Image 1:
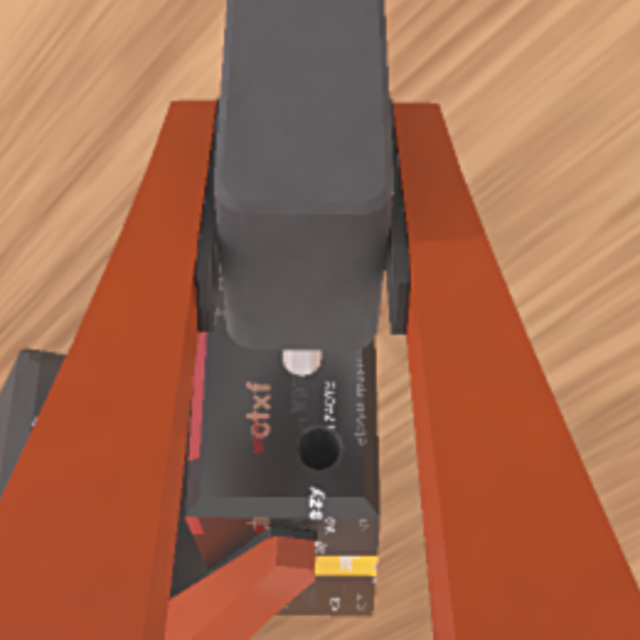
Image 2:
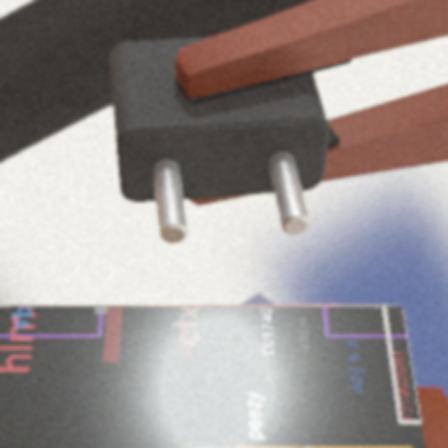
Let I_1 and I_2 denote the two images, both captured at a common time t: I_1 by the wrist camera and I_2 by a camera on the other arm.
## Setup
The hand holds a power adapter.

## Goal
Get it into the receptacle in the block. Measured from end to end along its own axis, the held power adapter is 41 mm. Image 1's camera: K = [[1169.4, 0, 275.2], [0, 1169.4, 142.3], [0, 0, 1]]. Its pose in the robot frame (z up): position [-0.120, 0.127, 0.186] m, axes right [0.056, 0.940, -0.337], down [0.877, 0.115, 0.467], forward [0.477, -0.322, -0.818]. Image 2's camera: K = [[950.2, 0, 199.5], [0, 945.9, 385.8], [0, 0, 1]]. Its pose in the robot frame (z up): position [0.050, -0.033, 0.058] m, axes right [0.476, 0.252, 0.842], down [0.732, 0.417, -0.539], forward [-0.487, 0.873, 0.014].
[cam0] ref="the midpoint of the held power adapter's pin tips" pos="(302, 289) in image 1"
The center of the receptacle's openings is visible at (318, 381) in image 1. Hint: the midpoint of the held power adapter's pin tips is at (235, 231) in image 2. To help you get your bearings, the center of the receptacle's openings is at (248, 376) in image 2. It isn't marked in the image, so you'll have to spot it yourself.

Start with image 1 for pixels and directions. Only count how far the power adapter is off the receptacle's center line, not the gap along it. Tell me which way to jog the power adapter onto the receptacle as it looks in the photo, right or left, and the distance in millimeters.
Right, 1.3 millimeters

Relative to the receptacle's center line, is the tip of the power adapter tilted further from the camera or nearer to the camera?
Nearer

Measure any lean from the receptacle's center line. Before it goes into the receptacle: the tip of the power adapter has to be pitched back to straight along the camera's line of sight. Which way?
Away from the lens

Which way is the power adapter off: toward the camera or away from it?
Away from the camera, 1.3 mm.

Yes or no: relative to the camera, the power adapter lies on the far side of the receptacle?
Yes
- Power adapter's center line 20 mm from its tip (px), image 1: (303, 191)
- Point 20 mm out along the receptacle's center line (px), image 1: (315, 321)
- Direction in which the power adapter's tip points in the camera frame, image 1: [0.01, 0.62, 0.78]
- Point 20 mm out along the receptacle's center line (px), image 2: (244, 269)
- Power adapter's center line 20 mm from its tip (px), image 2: (220, 148)
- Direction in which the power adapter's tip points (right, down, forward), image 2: [0.10, 0.79, -0.60]
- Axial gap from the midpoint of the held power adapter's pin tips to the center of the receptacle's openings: 0.0266 m
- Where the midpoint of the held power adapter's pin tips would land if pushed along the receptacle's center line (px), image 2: (239, 370)
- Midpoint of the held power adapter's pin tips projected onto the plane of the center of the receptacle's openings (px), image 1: (309, 372)
